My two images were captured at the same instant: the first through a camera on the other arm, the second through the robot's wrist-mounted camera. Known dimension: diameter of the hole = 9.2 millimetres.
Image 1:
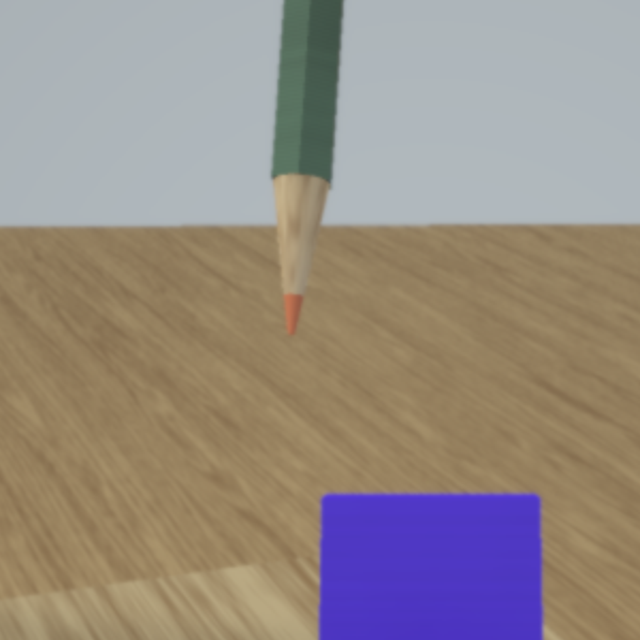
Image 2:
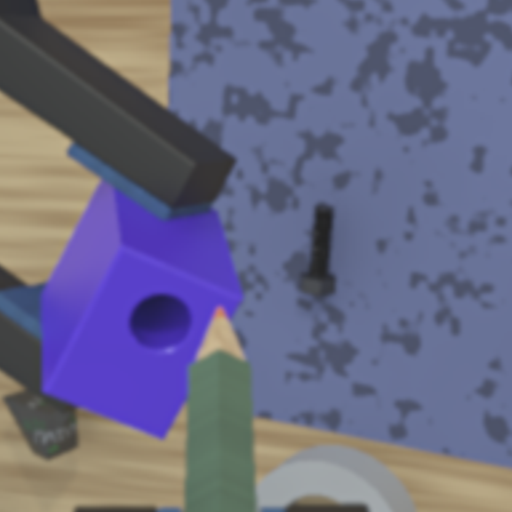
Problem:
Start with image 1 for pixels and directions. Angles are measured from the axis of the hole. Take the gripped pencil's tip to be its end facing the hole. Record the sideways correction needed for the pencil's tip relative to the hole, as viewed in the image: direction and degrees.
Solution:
Right, 3°
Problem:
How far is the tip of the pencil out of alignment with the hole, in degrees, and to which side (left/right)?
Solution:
3 degrees, left
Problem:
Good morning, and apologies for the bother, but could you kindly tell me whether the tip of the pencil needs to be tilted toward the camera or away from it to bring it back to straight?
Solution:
Toward
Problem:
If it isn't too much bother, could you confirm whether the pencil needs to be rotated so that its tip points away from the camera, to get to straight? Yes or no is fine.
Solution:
No
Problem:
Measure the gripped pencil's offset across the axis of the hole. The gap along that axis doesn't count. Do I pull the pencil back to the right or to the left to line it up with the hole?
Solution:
right
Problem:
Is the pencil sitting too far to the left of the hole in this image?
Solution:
Yes
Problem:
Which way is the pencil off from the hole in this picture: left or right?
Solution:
left
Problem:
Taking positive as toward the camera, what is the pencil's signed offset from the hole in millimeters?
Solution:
-1.0 mm
